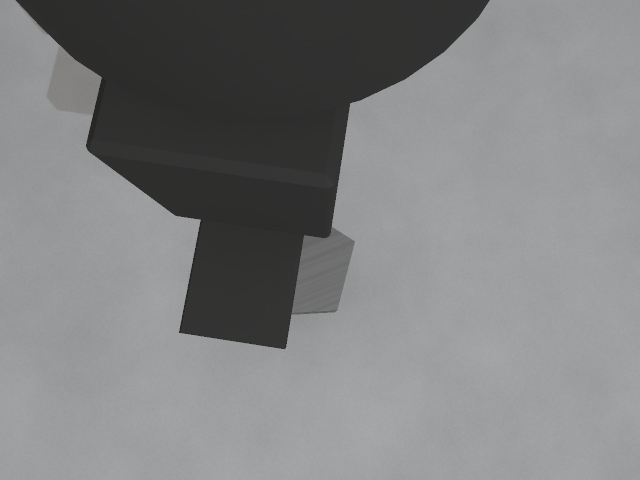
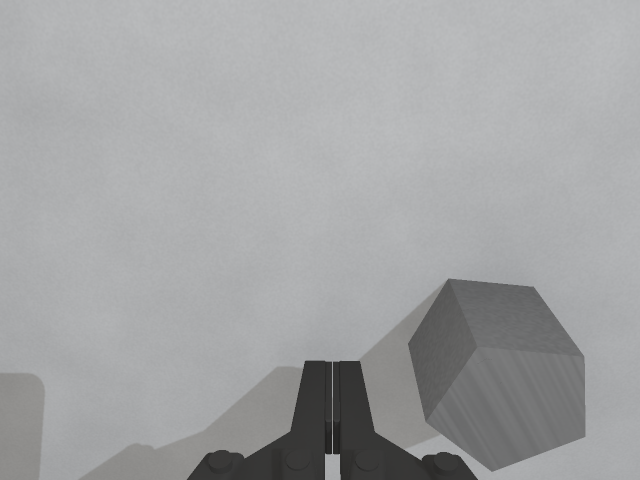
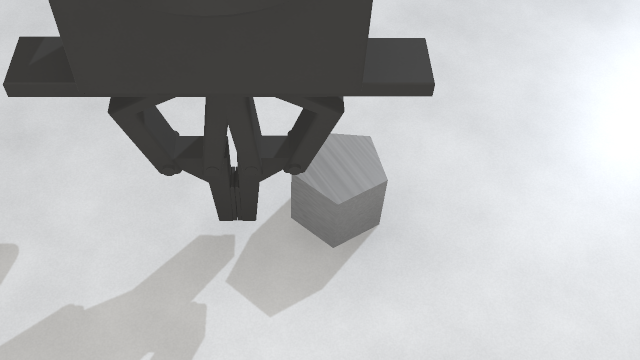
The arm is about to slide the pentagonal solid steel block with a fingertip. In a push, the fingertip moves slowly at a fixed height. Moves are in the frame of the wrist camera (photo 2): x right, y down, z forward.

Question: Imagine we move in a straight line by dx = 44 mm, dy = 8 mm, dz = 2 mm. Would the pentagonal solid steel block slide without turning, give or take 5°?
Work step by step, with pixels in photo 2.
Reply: The push goes from (332, 376) to (497, 403).
In photo 2, it goes mostly right.
The center of mass is at (493, 366). Projected to the push's height, it's at (488, 355).
The push's line passes below the center of mass.
Pushing right, below the center of mass, turns it counterclockwise.
Answer: No.

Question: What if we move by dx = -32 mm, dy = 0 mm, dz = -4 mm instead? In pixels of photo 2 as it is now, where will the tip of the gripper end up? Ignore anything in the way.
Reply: (206, 381)

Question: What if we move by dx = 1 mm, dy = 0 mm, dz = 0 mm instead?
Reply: (336, 376)

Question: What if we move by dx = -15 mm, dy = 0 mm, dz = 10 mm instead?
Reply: (279, 367)
